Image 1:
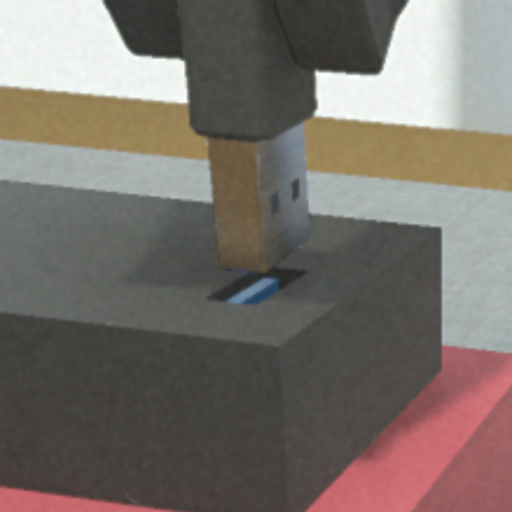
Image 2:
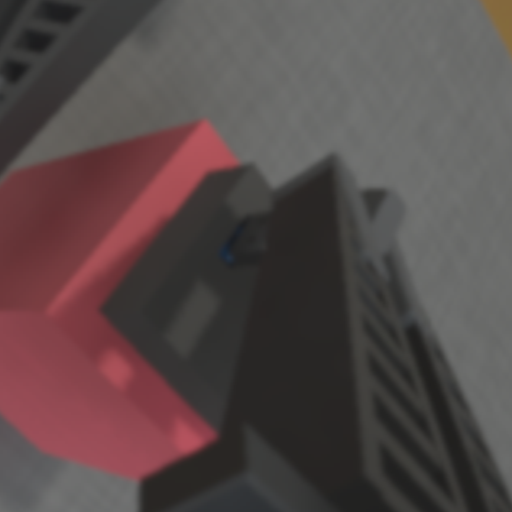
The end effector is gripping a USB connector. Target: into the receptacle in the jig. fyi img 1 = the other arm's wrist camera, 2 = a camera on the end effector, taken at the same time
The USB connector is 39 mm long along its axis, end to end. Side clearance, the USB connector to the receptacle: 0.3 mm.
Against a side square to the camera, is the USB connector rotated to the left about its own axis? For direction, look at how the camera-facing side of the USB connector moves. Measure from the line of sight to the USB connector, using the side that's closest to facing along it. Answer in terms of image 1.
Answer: yes
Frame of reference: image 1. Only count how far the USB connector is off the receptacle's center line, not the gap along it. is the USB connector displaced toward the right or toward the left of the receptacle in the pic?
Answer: toward the right
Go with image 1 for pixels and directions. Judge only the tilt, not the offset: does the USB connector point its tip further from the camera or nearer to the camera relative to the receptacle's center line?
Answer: further
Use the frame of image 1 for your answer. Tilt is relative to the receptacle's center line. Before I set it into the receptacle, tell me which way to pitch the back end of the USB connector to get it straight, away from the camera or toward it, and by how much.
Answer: Away from the camera by 2°
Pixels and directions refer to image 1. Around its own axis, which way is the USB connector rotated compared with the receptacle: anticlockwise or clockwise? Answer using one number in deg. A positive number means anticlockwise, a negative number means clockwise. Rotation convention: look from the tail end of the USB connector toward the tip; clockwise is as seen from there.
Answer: 2
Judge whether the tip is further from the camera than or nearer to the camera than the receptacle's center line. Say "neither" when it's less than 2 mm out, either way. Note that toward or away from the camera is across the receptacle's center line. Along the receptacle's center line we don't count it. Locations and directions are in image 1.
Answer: neither
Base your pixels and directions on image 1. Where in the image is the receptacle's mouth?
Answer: (258, 284)
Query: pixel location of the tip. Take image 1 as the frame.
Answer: (266, 254)
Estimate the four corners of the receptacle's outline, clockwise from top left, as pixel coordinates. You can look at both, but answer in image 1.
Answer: (203, 299), (261, 265), (310, 270), (255, 305)
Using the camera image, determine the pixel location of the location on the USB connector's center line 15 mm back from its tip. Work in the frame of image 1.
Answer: (254, 89)
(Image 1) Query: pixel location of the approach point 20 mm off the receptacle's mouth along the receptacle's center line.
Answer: (244, 62)
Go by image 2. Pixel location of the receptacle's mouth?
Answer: (239, 241)
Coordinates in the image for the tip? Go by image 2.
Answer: (245, 240)
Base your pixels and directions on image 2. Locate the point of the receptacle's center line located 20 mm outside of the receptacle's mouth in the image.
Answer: (304, 235)
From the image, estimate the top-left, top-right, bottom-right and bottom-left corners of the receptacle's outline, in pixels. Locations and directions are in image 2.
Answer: (247, 212), (260, 229), (231, 269), (218, 253)
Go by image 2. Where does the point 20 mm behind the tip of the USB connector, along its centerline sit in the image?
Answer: (312, 231)
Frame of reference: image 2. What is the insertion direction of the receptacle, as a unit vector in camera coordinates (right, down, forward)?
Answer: [-0.66, 0.10, 0.75]
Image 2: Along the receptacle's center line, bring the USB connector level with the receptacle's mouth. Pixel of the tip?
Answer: (236, 240)
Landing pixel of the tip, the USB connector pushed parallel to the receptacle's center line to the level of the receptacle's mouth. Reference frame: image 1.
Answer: (267, 283)
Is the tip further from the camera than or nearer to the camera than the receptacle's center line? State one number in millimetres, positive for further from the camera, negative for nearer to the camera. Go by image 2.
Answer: -1
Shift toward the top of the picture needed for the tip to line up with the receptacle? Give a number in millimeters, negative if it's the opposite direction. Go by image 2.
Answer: 0
